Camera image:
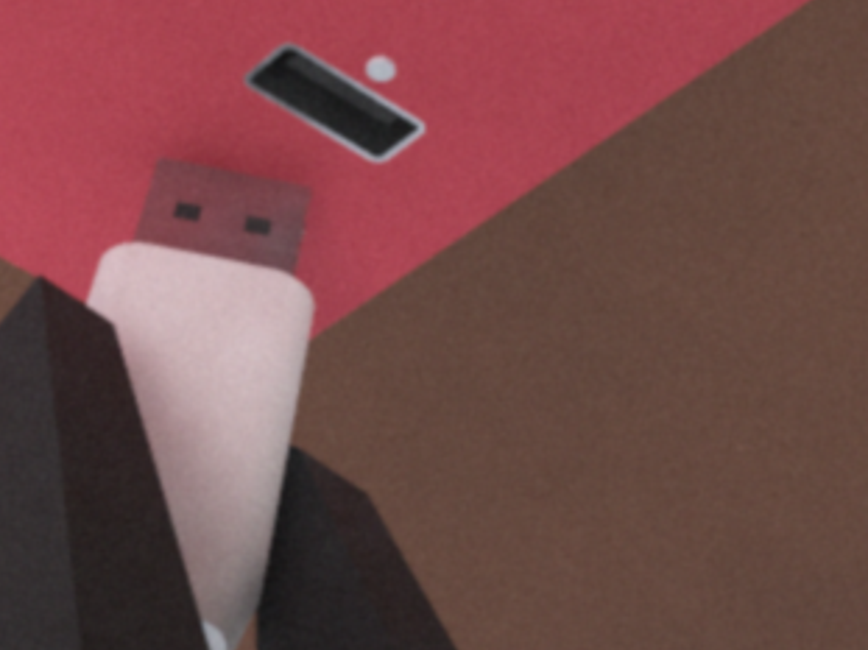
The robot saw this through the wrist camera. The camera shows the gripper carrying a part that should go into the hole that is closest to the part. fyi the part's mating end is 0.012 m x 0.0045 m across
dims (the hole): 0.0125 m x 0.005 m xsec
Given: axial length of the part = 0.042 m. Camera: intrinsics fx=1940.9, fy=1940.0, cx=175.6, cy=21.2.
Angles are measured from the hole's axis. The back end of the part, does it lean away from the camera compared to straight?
No

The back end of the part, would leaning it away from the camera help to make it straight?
Yes

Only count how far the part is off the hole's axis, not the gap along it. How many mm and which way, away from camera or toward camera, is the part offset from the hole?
9.9 mm away from the camera.

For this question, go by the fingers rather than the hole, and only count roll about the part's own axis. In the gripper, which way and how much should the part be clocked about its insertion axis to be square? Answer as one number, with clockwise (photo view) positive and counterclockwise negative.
31°

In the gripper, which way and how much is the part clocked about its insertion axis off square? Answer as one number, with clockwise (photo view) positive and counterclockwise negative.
-31°

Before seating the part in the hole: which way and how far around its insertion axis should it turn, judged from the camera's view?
clockwise 31°

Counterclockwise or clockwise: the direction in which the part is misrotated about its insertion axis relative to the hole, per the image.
counterclockwise

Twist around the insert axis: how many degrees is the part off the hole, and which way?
31°, counterclockwise

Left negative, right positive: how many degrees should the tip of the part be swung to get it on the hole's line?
-4°

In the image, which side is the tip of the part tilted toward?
Right

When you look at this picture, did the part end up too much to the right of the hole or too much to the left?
left

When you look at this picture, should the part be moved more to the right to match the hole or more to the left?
right
